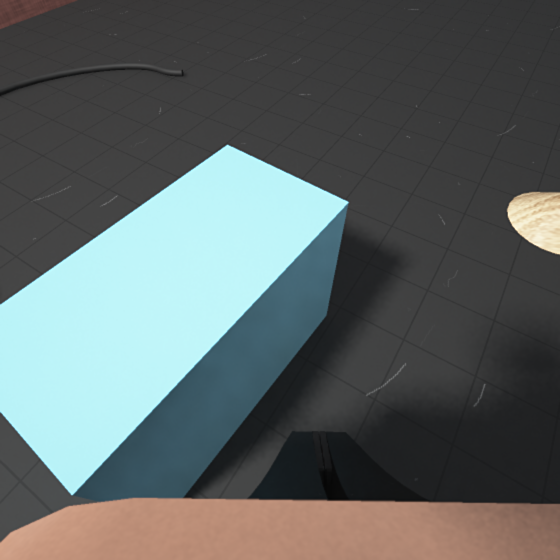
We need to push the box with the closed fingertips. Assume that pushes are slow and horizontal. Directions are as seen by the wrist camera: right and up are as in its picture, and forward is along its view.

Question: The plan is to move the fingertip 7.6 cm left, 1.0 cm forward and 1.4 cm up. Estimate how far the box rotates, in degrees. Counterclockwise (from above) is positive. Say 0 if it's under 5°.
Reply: -30

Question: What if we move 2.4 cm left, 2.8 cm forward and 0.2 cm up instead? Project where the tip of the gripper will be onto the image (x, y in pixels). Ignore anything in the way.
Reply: [241, 404]

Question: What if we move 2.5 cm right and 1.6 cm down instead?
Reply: [409, 504]

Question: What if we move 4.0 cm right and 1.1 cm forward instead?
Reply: [443, 428]

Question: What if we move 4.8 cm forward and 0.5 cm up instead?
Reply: [305, 380]

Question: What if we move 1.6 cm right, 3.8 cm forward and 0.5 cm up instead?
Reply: [348, 386]

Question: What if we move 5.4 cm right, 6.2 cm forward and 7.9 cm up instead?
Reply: [425, 206]

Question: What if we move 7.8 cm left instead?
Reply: [36, 446]
